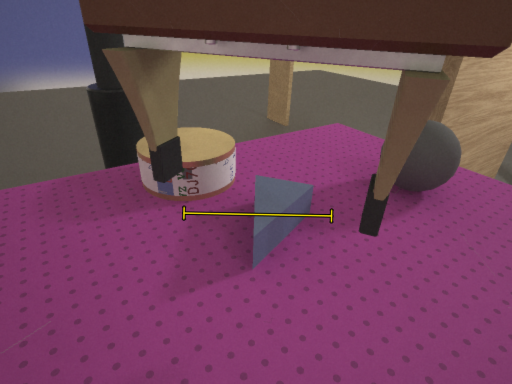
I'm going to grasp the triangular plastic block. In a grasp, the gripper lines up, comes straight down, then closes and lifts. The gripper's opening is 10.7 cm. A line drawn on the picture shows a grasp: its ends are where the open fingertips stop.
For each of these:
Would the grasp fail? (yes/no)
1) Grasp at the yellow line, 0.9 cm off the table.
no
